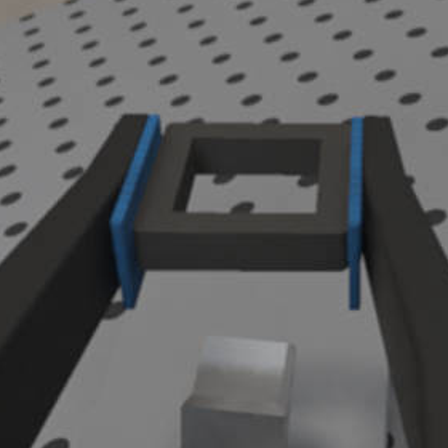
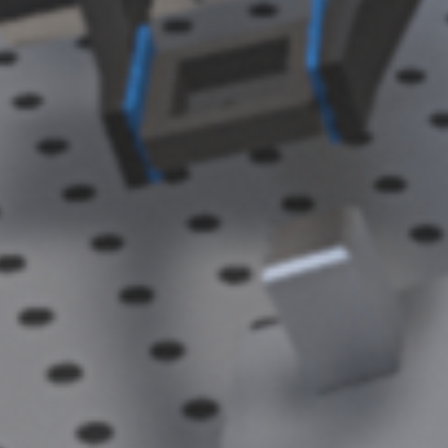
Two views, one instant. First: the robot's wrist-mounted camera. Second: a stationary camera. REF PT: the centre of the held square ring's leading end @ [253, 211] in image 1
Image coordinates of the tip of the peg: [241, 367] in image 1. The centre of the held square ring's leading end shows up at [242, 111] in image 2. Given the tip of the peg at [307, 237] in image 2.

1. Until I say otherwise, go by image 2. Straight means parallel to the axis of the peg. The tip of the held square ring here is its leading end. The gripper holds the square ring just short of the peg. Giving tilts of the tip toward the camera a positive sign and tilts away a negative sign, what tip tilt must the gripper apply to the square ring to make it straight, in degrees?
+2.1°
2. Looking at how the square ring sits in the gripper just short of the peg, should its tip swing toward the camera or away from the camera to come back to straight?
Its tip should swing 2.1° toward the camera.
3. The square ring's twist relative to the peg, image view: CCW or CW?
CCW
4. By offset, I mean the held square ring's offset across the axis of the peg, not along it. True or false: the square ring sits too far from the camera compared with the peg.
False
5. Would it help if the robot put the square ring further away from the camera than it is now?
Yes
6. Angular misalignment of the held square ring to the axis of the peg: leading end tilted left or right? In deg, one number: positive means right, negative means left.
-5.2
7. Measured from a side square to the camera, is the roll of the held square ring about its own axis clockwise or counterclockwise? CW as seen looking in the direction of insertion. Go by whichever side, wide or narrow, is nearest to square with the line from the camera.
clockwise
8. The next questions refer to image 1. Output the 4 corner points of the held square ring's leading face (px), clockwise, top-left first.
[171, 158], [352, 160], [348, 273], [136, 272]
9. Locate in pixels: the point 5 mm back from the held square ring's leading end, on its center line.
[251, 183]
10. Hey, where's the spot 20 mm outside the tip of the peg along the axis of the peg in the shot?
[246, 270]
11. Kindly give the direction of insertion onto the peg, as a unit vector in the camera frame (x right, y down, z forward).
[-0.11, 0.84, 0.53]
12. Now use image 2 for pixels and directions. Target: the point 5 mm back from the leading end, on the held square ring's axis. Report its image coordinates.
[233, 85]
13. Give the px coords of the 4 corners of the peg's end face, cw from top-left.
[274, 226], [346, 205], [340, 247], [267, 268]
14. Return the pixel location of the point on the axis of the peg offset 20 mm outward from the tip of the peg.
[263, 141]
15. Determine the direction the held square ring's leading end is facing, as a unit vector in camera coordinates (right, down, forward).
[0.25, 0.81, 0.53]
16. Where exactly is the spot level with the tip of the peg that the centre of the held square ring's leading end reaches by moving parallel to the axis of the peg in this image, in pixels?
[304, 248]
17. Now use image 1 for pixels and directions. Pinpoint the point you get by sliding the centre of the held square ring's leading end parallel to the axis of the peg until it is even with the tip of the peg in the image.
[245, 352]
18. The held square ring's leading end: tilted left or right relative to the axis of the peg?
right
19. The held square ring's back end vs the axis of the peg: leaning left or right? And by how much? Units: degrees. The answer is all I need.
5.5 degrees left
